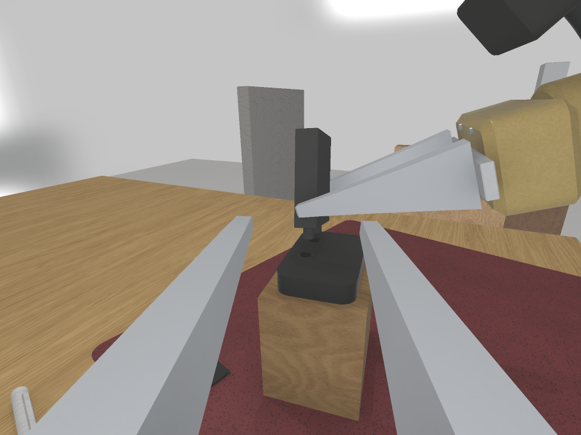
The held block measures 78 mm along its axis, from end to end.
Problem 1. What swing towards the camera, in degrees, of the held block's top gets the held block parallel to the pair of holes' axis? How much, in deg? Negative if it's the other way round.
13
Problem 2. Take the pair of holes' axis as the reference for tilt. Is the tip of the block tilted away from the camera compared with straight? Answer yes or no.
no
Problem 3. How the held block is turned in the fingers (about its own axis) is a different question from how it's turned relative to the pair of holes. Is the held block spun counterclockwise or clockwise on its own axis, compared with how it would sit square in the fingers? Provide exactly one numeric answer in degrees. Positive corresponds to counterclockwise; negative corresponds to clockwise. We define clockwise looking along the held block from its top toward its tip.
0
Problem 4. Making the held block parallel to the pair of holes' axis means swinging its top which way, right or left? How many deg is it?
left, 1 deg
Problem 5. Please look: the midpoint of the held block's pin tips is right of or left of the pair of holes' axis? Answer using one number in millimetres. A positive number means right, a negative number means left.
1.9
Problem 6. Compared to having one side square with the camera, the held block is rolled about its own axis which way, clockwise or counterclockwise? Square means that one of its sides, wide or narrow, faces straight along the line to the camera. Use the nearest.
clockwise
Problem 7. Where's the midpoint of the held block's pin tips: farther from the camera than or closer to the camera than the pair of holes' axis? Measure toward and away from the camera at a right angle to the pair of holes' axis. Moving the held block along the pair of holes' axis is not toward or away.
farther
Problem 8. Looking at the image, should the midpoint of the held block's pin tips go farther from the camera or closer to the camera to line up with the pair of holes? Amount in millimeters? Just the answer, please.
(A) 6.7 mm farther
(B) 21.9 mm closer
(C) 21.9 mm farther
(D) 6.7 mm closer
D
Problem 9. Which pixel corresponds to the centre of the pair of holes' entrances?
(310, 246)
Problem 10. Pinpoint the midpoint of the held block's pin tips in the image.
(312, 236)
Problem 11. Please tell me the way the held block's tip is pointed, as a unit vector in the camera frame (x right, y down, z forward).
[-0.01, 0.99, 0.12]
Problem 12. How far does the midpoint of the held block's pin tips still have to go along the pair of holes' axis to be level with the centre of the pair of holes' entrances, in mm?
5.9 mm
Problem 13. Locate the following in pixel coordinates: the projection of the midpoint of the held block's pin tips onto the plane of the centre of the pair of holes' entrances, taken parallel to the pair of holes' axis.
(312, 242)
